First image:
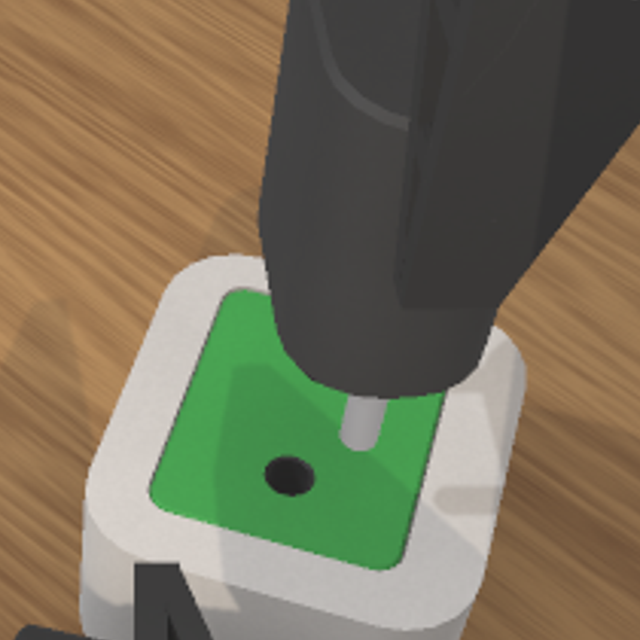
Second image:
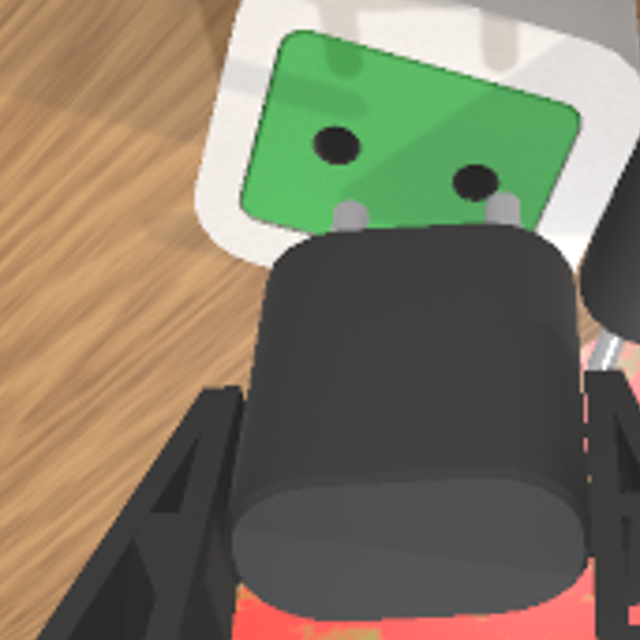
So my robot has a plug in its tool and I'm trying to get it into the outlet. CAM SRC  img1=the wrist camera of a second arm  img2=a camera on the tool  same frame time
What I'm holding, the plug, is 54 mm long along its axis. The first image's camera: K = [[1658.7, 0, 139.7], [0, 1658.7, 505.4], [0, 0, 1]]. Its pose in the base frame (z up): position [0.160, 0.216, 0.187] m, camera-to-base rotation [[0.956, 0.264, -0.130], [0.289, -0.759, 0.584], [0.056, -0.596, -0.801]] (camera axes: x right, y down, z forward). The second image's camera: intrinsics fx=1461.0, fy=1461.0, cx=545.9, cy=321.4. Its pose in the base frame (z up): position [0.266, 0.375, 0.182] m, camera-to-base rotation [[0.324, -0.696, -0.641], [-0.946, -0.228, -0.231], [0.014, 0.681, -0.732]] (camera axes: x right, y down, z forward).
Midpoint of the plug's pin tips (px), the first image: (345, 376)
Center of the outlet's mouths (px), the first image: (308, 419)
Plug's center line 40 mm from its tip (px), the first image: (405, 116)
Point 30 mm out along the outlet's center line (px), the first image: (344, 248)
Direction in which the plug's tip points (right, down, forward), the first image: [-0.05, 0.58, 0.81]
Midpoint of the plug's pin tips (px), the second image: (427, 207)
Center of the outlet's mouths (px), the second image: (406, 164)
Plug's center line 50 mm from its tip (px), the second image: (411, 521)
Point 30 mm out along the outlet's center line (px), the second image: (392, 319)
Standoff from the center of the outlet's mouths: 12 mm
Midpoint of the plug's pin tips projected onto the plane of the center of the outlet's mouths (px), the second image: (431, 149)
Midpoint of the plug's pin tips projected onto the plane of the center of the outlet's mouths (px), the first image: (329, 440)
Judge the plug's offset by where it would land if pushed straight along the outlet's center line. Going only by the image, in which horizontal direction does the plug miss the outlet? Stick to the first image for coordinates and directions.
Rightward
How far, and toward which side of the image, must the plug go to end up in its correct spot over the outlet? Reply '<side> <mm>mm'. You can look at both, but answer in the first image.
left 3mm
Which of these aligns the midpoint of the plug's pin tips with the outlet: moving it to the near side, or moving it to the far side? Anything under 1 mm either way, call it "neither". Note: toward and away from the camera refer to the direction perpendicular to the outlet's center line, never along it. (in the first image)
Far side
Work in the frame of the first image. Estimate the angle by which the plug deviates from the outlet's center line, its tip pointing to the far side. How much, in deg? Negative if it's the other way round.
1
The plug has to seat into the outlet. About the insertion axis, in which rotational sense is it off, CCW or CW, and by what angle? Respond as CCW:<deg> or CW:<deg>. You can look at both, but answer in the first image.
CCW:22
